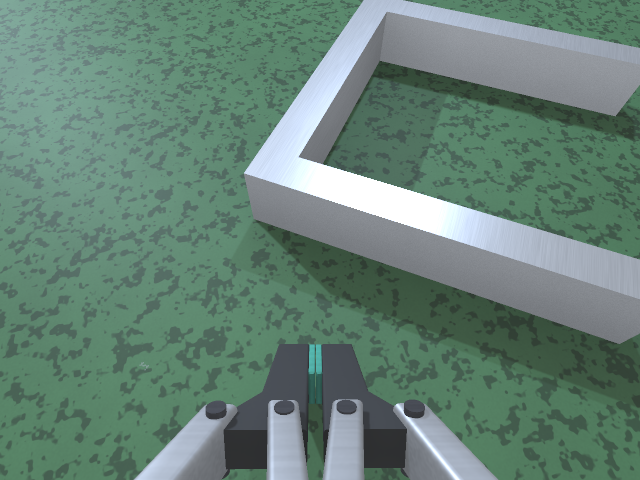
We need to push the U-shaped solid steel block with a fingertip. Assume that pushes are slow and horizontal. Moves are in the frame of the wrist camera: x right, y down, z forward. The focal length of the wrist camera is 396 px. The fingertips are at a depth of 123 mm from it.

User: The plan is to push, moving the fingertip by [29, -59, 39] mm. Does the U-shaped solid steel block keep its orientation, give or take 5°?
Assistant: Yes.

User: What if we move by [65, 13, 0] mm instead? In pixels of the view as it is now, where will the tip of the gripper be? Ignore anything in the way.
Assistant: [524, 400]

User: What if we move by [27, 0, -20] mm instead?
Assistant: [418, 381]
